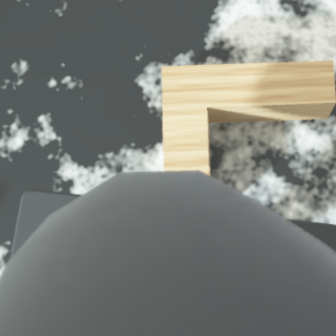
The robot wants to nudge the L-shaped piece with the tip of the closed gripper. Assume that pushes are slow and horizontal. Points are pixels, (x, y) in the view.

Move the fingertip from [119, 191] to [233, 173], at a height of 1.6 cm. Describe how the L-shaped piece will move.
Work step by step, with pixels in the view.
In the view, it goes mostly right.
The center of mass is at [225, 121].
The push's line passes below the center of mass.
Pushing right, below the center of mass, turns it counterclockwise.
Answer: It slides, and turns counterclockwise by about 35° (seen from above).
